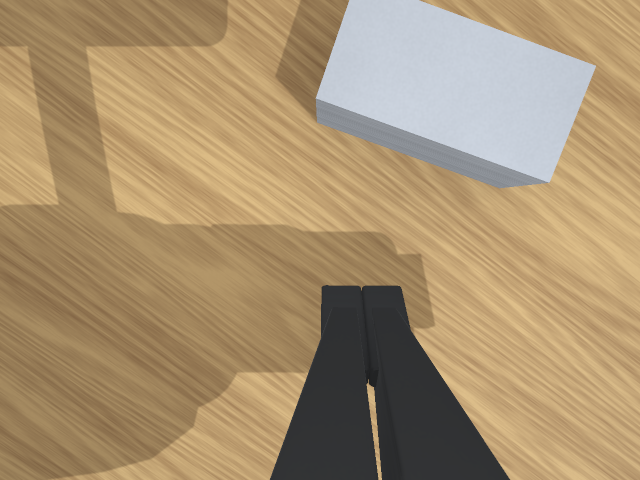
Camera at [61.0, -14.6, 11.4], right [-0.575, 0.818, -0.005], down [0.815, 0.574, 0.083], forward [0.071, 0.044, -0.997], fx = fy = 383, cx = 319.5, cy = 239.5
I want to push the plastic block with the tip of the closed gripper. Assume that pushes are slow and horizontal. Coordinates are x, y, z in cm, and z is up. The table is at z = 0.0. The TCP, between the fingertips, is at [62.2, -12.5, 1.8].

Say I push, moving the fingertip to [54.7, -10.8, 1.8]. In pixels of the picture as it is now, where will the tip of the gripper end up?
[599, 86]

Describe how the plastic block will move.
It slides, and turns counterclockwise by about 40° (seen from above).

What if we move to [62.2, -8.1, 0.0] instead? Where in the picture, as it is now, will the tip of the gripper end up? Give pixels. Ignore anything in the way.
[472, 363]
